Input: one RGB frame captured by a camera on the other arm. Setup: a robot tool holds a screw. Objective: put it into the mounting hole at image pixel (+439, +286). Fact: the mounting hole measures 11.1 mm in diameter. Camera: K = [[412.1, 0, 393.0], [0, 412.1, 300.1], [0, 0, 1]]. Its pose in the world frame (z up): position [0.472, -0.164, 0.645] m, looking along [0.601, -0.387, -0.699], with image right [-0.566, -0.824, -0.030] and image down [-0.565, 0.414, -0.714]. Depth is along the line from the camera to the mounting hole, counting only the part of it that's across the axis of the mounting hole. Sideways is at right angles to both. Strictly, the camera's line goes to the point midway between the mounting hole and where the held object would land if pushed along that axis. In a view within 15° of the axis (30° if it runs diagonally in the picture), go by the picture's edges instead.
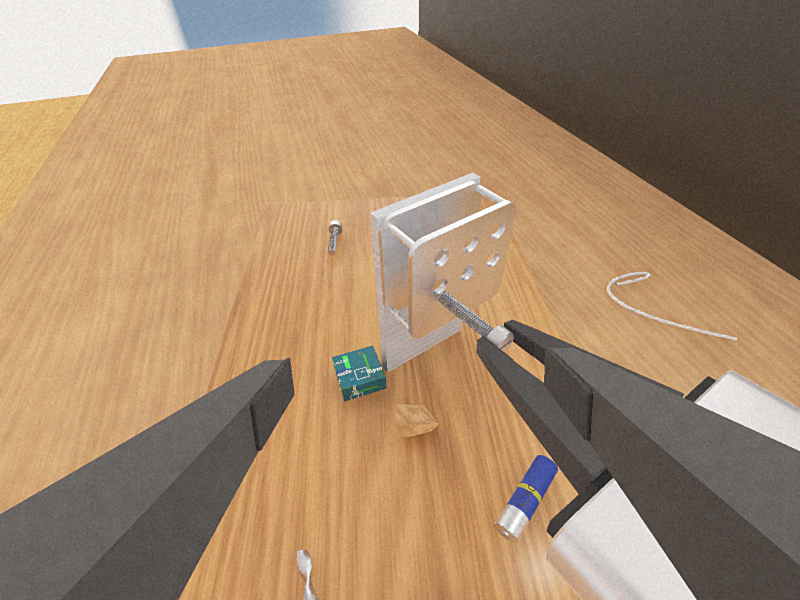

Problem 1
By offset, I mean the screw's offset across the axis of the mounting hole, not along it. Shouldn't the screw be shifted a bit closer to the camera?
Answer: Yes
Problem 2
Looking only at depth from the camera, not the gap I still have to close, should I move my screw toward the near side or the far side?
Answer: Toward the near side.
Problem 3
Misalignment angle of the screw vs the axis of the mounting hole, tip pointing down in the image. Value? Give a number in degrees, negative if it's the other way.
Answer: 3
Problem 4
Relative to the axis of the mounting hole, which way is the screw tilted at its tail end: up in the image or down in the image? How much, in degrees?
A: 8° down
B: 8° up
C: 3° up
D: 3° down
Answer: C
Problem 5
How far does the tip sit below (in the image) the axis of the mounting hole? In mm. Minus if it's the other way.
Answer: 4.3
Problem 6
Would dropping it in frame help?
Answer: No
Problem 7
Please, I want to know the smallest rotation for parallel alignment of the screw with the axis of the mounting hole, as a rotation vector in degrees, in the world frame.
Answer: [0, 0, -3]
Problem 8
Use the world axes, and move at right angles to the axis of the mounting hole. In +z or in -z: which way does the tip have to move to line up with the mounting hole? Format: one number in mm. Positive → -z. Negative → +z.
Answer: -9.7
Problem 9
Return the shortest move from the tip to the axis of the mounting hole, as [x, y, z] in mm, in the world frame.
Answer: [0.0, 1.7, 9.7]
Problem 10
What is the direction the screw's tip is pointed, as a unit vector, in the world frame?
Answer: [1.00, 0.06, 0.00]
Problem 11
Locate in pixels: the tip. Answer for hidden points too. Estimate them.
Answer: [442, 296]
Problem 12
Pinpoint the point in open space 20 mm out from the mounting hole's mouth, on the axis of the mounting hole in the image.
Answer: [458, 302]
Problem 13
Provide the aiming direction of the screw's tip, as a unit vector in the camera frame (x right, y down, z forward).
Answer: [-0.61, -0.54, 0.58]
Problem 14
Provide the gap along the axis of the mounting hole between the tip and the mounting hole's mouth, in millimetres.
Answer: 1.4 mm
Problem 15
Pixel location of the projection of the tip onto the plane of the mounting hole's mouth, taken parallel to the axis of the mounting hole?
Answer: [441, 295]
